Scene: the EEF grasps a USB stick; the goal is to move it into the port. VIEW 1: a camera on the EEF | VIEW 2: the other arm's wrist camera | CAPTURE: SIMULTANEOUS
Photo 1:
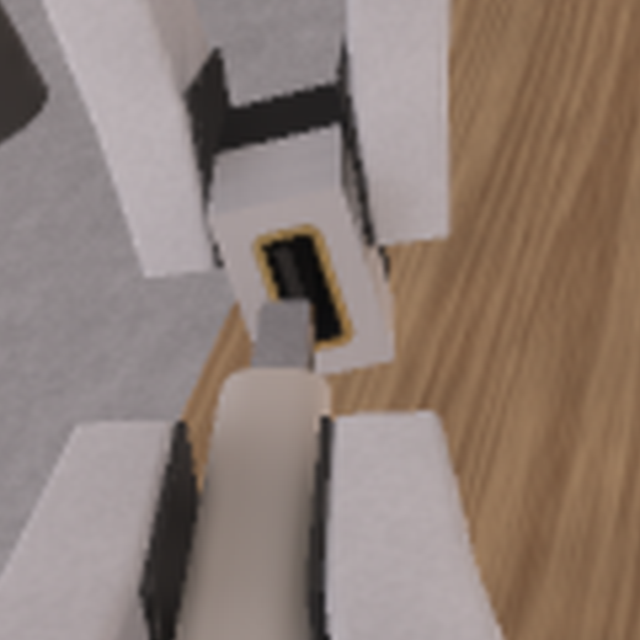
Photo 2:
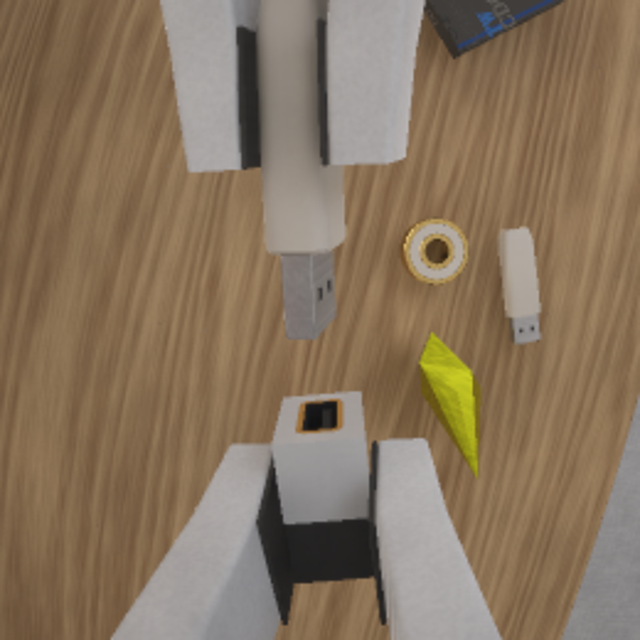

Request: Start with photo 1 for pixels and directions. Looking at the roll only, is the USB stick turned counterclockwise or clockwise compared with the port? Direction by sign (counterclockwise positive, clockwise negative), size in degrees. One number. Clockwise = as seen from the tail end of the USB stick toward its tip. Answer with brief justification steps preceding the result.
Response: Across its tip, its midline runs from (264, 358) to (315, 358)
Matched to the port, that would run from (265, 363) to (314, 353)
So it's rolled about 13° clockwise
Final answer: -13
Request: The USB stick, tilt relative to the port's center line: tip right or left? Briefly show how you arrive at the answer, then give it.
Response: Tip at (289, 358)
30 mm back along its center line: (262, 583)
If it were straight, that would be at (283, 596)
The difference has a component of 21.2 px left
At about 13.82 px/mm, that's 21.2 / 13.82 = 1.5 mm
Its tail end leans asin(1.5 / 30) = 3° that way, so its tip points right
Final answer: Right
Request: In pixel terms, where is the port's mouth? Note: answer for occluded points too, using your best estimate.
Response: (303, 291)
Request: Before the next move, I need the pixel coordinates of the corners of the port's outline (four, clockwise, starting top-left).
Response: (260, 243), (311, 231), (346, 336), (296, 347)
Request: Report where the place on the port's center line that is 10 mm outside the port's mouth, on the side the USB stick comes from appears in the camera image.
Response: (302, 349)
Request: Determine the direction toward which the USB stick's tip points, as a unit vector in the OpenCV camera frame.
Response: [-0.01, -0.43, 0.90]
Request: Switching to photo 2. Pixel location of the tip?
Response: (312, 328)
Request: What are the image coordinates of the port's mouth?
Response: (320, 415)
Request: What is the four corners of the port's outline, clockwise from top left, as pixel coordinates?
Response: (305, 403), (337, 400), (336, 428), (301, 431)
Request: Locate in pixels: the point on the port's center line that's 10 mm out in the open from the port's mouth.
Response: (313, 353)
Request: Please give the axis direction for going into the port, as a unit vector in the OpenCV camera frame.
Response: [0.07, 0.98, 0.18]
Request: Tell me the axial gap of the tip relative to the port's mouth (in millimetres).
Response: 14.5 mm
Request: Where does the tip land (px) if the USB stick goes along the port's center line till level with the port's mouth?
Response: (322, 420)
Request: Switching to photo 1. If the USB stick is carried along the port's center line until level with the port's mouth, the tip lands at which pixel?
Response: (292, 272)
